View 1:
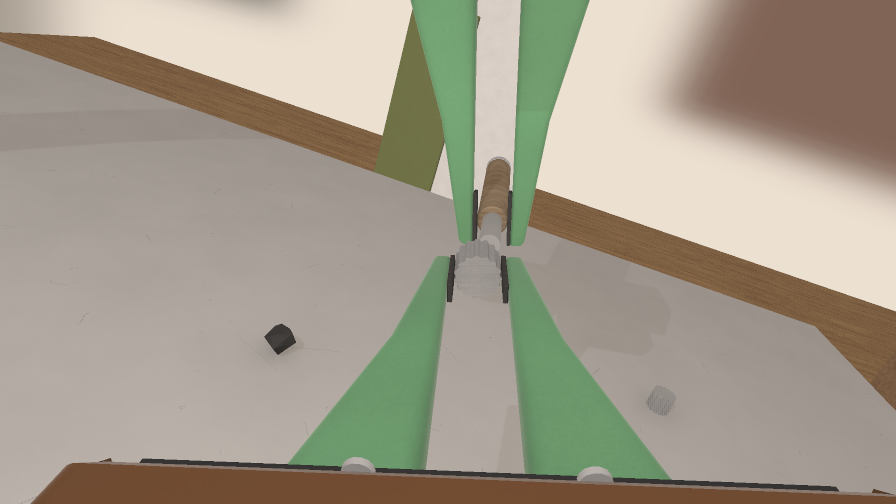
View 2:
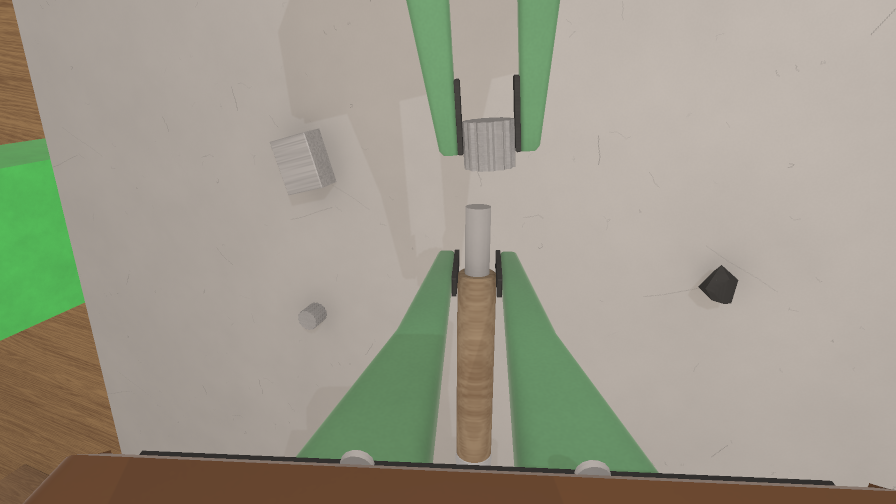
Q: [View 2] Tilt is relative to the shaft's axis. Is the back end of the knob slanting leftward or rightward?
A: It slants leftward.

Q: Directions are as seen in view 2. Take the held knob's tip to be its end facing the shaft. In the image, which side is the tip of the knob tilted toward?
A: Right

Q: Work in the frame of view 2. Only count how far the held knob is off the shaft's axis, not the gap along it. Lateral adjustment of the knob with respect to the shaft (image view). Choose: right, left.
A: Left

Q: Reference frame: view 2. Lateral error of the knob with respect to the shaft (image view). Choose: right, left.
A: Right

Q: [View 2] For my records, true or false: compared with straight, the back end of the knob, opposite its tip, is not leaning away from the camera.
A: True

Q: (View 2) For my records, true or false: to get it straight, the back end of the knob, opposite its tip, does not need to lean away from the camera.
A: False

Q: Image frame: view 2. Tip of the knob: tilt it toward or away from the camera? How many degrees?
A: Toward, 2.0°
